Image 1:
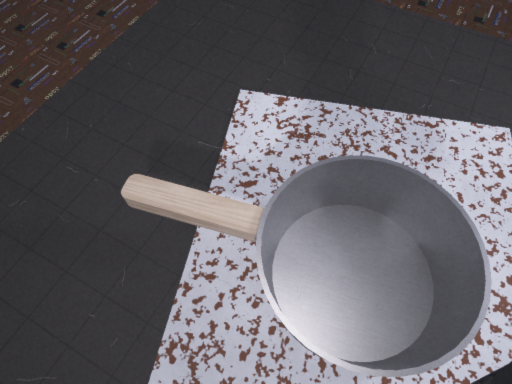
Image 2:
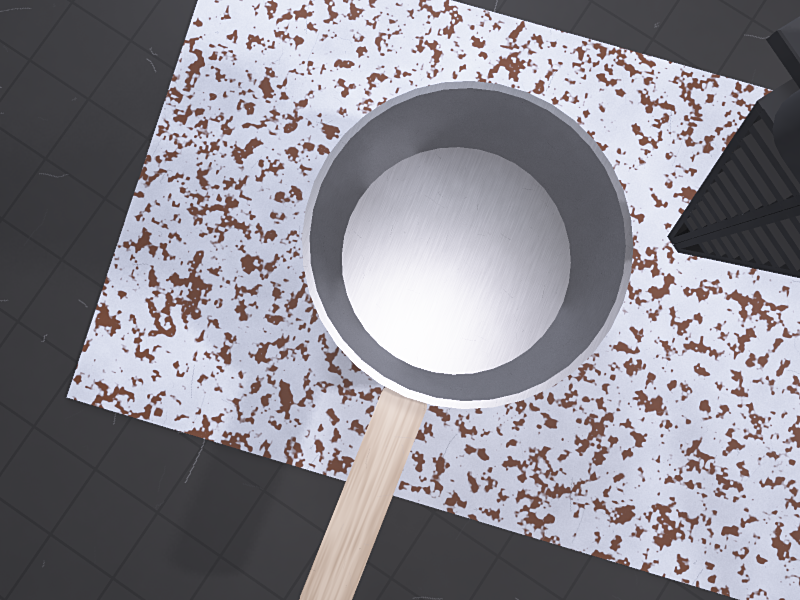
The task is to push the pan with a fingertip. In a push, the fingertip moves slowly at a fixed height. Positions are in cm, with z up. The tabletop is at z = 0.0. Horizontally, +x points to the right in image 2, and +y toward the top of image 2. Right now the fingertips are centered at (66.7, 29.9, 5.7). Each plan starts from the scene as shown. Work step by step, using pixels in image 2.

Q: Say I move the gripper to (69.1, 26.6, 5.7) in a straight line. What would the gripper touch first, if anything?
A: Path of the gripper's tip: (681, 238) to (737, 309)
Height above the table: 5.7 cm to 5.7 cm
Nothing is in the way.
Answer: Nothing

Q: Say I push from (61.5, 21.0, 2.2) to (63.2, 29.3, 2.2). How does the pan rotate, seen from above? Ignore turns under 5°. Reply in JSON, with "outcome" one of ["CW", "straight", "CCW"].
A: Center of mass: (455, 264)
Path: (554, 423) to (584, 261)
Looking along the push, its line passes 6.6 cm right of the center of mass.
Pushing on the right turns it counterclockwise.
Answer: {"outcome": "CCW"}

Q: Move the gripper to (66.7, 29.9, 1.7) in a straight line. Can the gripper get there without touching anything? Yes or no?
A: Path of the gripper's tip: (681, 238) to (647, 251)
Height above the table: 5.7 cm to 1.7 cm
Nothing is in the way.
Answer: Yes

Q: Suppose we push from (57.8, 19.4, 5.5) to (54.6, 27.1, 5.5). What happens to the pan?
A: Center of mass: (455, 264)
Path: (492, 468) to (423, 298)
Looking along the push, its line passes 2.4 cm left of the center of mass.
Pushing on the left turns it clockwise.
Answer: It slides, and turns clockwise by about 15° (seen from above).

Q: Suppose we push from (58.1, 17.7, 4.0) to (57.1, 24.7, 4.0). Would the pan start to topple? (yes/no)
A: Center of mass: (455, 264)
Path: (494, 496) to (472, 350)
The push is 4.0 cm up, and the edge of the base is 7.1 cm past the center of mass.
Tipping takes table friction over about 1.8, and most tables have less.
Answer: no

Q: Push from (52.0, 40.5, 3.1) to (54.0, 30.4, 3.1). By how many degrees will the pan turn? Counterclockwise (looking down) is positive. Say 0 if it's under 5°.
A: Center of mass: (455, 264)
Path: (371, 46) to (409, 239)
Looking along the push, its line passes 2.1 cm right of the center of mass.
Pushing on the right turns it counterclockwise.
Answer: 11

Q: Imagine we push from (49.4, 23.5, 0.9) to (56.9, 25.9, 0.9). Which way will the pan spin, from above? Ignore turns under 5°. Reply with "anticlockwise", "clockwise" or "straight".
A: Center of mass: (455, 264)
Path: (324, 372) to (462, 327)
Looking along the push, its line passes 3.2 cm right of the center of mass.
Pushing on the right turns it counterclockwise.
Answer: anticlockwise

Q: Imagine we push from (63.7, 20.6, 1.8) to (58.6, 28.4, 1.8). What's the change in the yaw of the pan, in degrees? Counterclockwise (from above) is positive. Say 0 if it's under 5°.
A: Center of mass: (455, 264)
Path: (595, 429) to (496, 279)
Looking along the push, its line passes 1.5 cm right of the center of mass.
Pushing on the right turns it counterclockwise.
Answer: 8
